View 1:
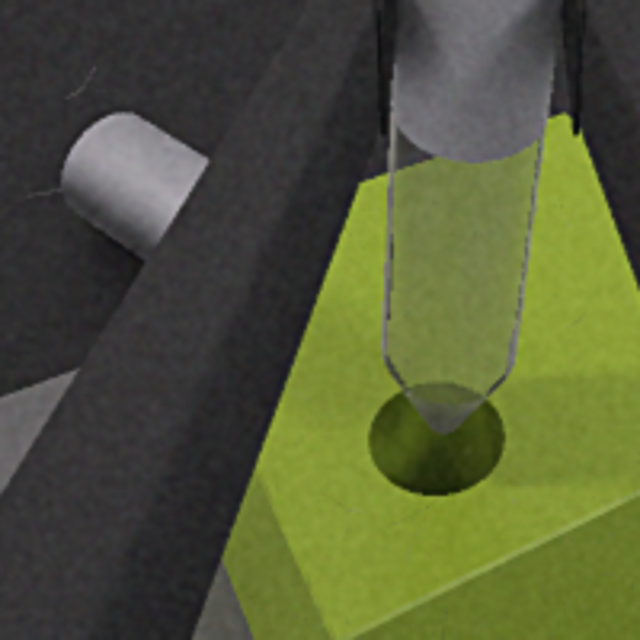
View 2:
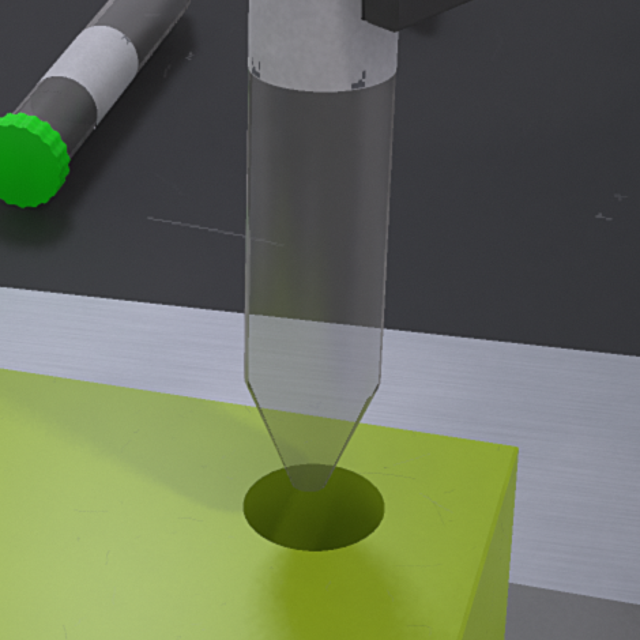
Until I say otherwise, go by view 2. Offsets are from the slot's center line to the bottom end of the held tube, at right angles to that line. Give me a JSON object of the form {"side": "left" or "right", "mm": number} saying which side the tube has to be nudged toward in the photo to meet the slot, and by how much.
{"side": "right", "mm": 1}
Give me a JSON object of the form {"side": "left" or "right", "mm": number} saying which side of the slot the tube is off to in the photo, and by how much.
{"side": "left", "mm": 1}
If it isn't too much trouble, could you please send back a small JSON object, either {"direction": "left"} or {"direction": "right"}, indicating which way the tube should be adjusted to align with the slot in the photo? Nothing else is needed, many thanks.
{"direction": "right"}
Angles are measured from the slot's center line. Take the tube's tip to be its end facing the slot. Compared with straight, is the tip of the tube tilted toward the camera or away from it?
The tip is tilted 7° toward the camera.
